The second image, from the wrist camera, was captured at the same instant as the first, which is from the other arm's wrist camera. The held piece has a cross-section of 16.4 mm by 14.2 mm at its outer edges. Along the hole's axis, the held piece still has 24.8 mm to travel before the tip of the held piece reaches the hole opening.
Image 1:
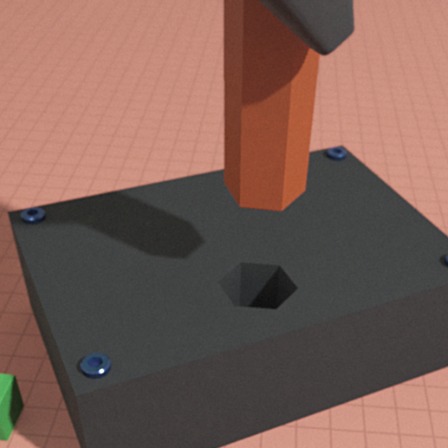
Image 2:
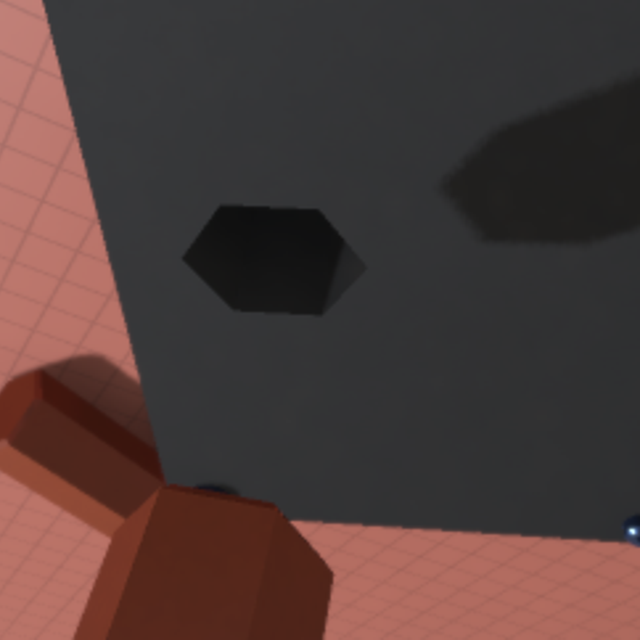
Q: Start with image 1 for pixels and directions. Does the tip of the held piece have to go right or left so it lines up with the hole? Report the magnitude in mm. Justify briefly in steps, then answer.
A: Tip at (264, 189), hole at (257, 284)
Gap along the axis ≈ 24.8 mm
Pushed straight in, it lands at (258, 284)
Its miss has a component of 0.5 px right
Scale that way ≈ 4.38 px/mm
Offset = 0.5 / 4.38 = 0.1 mm
So: Left, 0.1 mm

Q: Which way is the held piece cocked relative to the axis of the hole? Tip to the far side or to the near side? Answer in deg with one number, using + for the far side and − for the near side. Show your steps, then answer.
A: If it were straight, the held piece would be seen about 59° from end-on
It's seen about 53° from end-on
Its back end leans 59 - 53 = 6° to the near side, so its tip points to the far side
So: 6

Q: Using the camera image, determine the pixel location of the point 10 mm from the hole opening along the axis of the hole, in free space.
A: (260, 249)

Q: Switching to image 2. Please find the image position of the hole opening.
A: (274, 263)

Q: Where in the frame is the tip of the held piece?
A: (226, 540)

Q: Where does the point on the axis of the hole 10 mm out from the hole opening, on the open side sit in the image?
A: (257, 355)

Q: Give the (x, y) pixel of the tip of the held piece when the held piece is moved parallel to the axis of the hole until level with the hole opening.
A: (274, 264)
